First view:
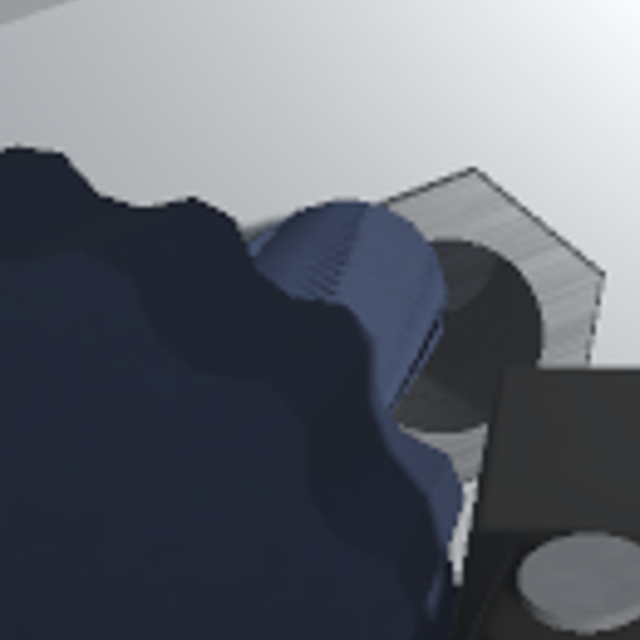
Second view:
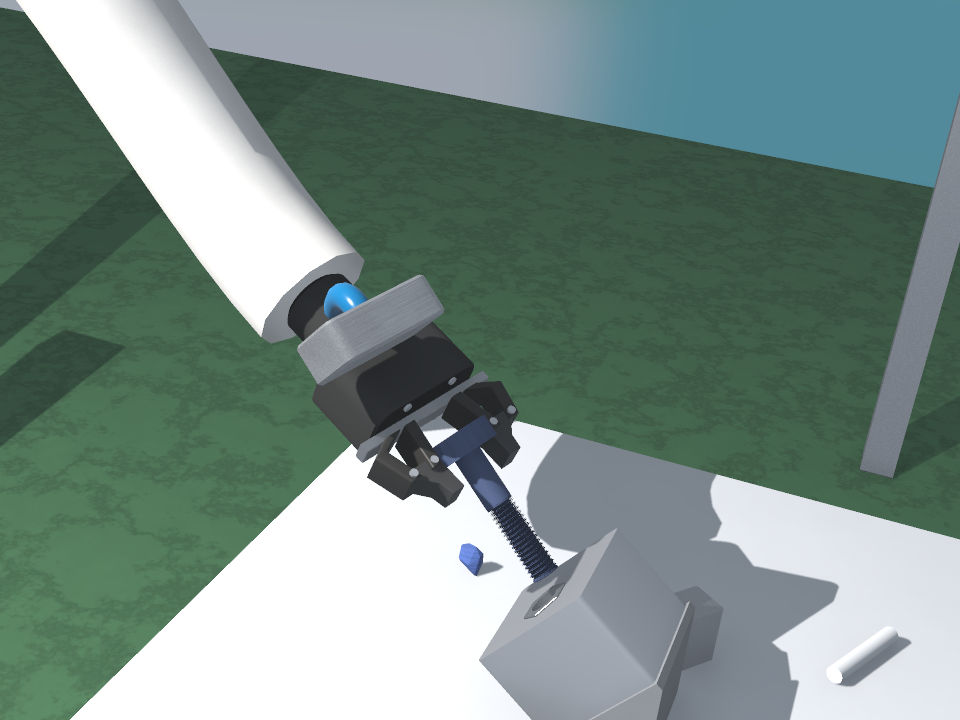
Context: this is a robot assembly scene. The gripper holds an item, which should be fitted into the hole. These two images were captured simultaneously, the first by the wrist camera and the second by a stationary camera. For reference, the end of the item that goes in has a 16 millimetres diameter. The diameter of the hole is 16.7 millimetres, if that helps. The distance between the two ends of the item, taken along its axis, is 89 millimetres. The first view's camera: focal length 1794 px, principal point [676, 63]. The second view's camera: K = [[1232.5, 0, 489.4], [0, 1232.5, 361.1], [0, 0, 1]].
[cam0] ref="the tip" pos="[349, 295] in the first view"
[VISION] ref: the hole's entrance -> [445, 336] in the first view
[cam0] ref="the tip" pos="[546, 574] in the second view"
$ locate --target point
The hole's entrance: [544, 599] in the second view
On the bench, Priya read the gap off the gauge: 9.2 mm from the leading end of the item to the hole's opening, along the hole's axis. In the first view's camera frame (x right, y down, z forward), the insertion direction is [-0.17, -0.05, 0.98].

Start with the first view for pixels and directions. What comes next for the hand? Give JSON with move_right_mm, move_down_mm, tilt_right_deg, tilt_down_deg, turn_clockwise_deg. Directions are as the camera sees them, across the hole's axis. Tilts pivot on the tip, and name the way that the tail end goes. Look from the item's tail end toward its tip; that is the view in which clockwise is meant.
{"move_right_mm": 7.9, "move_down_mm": 5.4, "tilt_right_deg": 10, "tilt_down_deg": 0, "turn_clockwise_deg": 0}
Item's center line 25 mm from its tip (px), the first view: [279, 364]
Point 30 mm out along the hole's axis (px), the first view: [465, 423]
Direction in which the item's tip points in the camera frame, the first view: [0.00, -0.05, 1.00]
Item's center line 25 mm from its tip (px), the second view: [520, 534]
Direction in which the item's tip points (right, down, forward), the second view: [0.55, 0.83, -0.05]
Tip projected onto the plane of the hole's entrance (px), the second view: [557, 587]
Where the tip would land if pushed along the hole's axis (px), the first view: [350, 276]

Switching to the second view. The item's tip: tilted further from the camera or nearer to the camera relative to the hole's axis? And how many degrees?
6° nearer

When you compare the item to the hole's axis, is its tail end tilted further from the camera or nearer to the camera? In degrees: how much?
6° further

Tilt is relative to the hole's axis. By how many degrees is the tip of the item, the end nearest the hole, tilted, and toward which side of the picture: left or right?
8° to the left

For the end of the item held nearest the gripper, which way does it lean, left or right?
right
